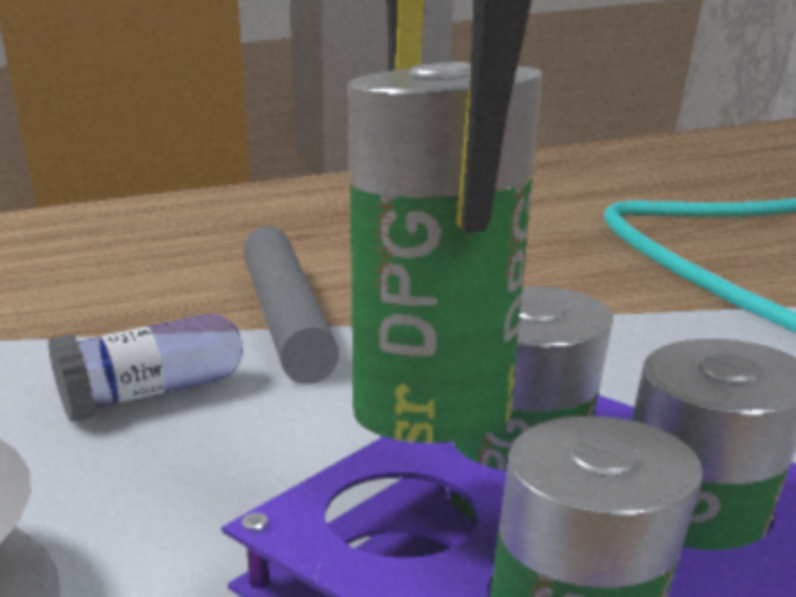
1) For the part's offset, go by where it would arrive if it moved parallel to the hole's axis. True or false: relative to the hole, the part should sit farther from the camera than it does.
False
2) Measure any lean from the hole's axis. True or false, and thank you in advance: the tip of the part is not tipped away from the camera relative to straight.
True
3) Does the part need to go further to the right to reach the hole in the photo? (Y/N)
N
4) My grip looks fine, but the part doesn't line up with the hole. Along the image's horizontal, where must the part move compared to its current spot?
To the left of it.
